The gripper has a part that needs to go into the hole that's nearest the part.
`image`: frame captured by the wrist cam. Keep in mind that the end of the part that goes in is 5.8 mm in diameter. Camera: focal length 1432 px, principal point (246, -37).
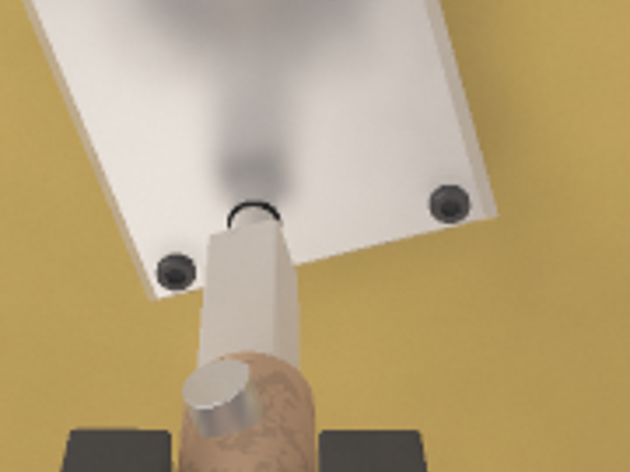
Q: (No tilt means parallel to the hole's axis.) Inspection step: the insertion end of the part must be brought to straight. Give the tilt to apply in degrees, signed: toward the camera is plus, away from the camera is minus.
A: 5°
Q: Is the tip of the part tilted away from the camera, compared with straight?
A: Yes
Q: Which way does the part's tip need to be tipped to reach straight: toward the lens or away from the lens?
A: Toward the lens, by 5°.
